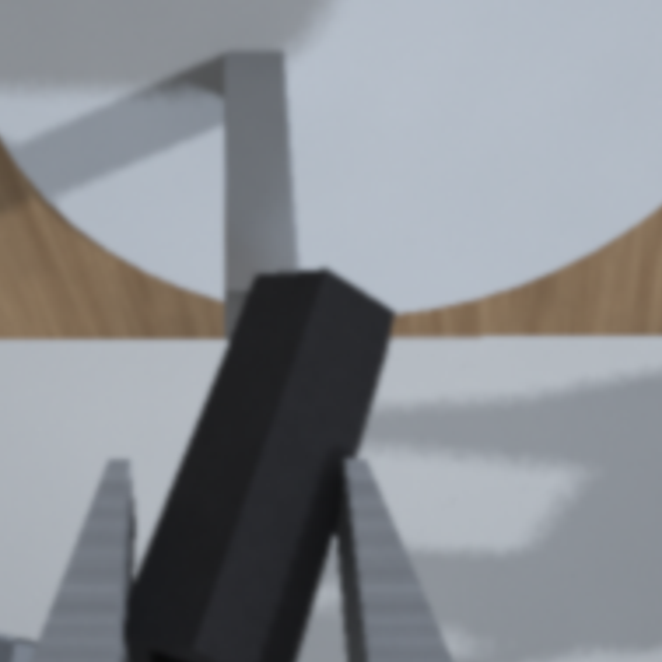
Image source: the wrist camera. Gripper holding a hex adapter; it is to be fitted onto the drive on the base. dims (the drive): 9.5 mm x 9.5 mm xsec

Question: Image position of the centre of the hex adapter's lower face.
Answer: (322, 313)
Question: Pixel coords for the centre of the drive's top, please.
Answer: (262, 316)
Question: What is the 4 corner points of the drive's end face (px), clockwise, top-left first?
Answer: (223, 290), (301, 289), (298, 340), (224, 341)
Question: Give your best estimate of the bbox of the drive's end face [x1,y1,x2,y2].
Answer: [223, 289, 301, 341]
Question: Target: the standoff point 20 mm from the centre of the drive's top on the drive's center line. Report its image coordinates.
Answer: (266, 450)
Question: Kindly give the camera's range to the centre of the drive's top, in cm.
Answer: 13.4 cm
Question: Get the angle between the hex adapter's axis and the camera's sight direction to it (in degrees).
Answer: 57°
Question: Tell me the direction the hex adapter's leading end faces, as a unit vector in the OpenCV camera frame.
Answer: [0.33, -0.76, 0.56]
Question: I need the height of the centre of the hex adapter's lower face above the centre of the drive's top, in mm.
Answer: 3 mm
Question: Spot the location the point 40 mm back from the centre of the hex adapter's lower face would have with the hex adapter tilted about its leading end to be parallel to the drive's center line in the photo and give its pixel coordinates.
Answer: (350, 635)
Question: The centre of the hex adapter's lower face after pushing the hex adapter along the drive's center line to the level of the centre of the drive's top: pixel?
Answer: (321, 292)
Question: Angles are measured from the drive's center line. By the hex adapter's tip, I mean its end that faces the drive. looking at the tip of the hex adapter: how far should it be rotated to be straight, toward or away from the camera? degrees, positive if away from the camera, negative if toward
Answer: +7°
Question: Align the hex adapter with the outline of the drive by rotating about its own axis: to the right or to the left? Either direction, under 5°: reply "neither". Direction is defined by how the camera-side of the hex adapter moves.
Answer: neither
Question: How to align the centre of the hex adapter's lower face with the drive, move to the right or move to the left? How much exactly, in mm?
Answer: left, 7 mm
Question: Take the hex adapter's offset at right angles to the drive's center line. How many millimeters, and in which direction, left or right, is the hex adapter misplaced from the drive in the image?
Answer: 7 mm, right
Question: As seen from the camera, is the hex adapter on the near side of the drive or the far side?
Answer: near
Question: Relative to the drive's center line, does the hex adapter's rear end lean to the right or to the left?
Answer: left
